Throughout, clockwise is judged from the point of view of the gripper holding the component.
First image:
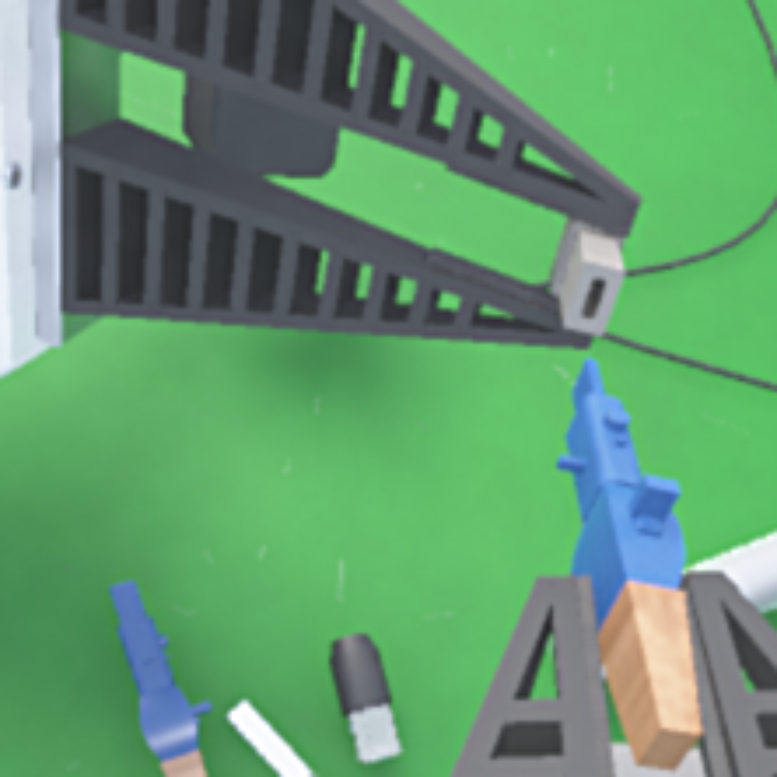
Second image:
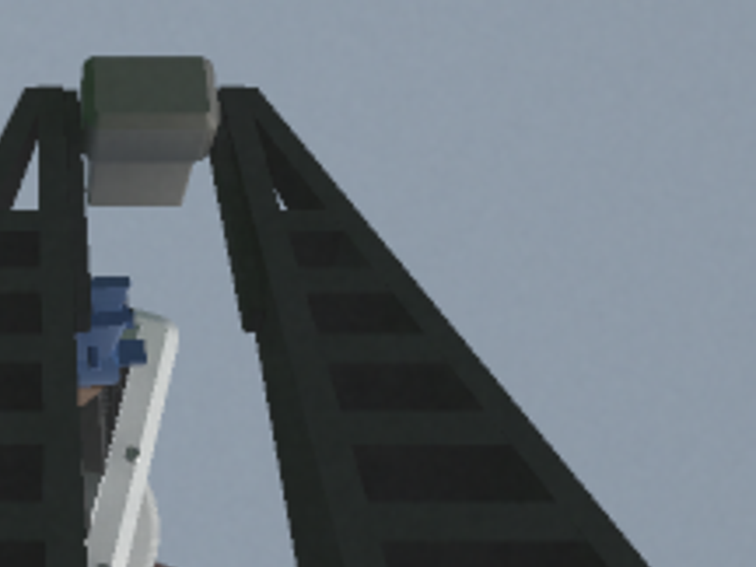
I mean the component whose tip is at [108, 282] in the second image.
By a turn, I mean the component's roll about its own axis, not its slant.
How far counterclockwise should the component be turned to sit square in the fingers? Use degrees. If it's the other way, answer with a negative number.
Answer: 20
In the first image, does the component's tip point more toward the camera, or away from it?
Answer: Away
